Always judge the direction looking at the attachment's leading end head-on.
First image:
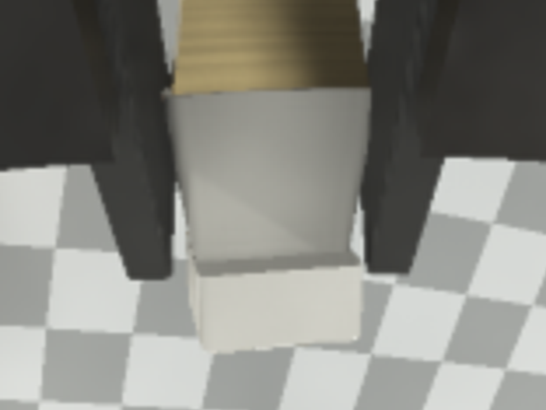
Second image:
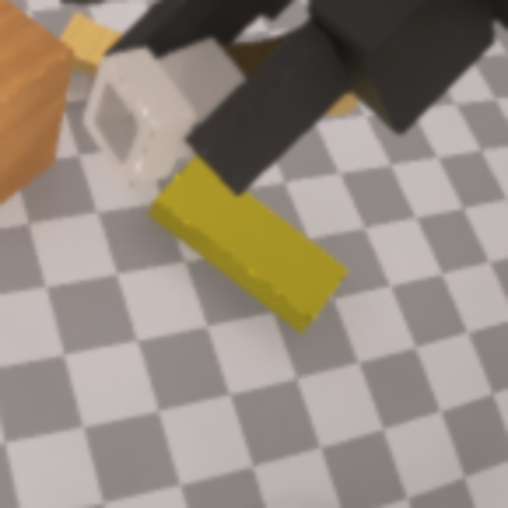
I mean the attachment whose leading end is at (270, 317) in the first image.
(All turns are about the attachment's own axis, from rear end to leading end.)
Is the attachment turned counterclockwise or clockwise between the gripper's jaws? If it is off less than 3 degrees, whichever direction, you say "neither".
Clockwise

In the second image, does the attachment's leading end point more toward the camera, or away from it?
Toward

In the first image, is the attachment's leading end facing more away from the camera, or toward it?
Away
